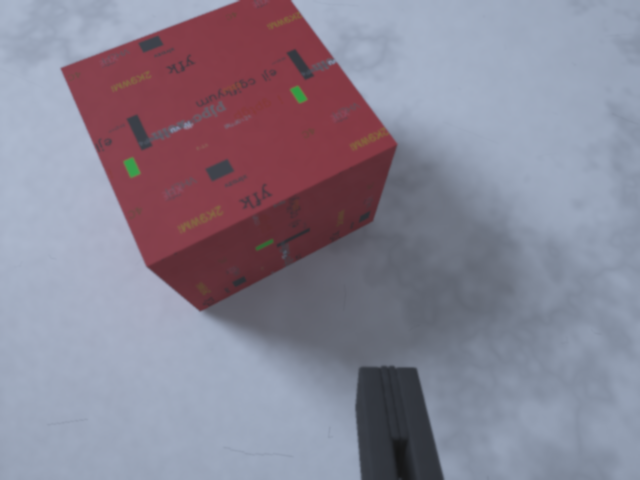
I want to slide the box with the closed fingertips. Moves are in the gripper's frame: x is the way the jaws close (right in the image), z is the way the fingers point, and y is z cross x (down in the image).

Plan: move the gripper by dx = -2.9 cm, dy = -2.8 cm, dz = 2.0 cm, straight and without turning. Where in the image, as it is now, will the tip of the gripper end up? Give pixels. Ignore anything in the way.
(264, 241)

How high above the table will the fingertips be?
5.6 cm

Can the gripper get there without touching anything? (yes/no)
yes

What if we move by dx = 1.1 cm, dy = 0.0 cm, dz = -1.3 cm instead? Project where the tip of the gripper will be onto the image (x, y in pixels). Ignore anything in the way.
(442, 438)

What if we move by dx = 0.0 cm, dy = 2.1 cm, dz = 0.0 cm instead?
(375, 440)

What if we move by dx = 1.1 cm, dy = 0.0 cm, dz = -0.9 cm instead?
(438, 420)

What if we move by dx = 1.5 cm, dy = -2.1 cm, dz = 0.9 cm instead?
(453, 297)
